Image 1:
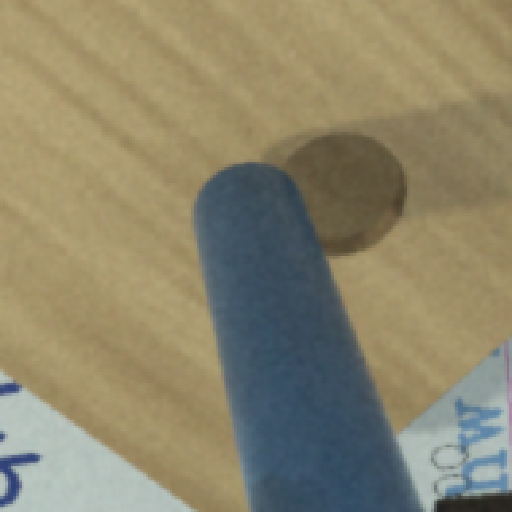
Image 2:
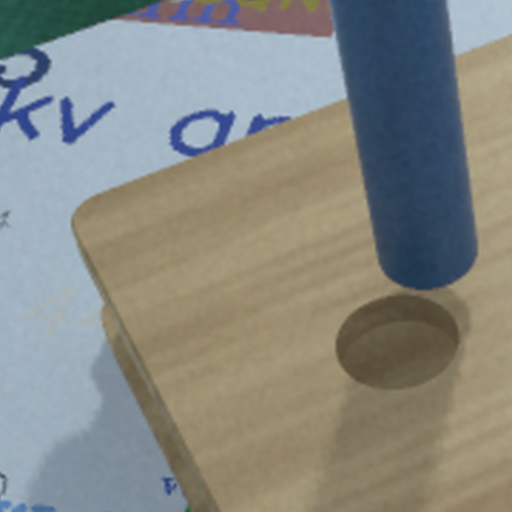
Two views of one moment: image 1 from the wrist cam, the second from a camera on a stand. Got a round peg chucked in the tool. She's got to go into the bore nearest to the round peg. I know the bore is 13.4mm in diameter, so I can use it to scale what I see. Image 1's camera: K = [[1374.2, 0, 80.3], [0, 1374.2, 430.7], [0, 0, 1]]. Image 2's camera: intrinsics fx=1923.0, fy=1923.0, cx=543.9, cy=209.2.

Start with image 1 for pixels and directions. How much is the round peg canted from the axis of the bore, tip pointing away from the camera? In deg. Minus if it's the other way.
0
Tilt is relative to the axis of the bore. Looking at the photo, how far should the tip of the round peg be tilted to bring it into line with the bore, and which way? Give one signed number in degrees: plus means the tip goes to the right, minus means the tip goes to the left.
3°
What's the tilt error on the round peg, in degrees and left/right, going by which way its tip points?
3° left
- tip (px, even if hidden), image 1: (246, 210)
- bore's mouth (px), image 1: (339, 196)
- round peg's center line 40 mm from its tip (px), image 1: (307, 418)
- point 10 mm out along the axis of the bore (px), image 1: (350, 237)
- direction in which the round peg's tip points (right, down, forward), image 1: [-0.01, -0.52, 0.85]
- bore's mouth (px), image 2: (397, 341)
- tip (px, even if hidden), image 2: (429, 257)
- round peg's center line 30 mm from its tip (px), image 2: (398, 62)
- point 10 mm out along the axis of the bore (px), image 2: (387, 278)
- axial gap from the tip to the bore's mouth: 3.6 mm
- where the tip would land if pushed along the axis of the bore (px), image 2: (431, 279)
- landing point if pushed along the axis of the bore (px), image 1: (245, 196)
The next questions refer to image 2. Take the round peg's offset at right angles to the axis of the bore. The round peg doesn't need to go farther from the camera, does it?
No, it doesn't.
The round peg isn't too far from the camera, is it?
Yes, it is.
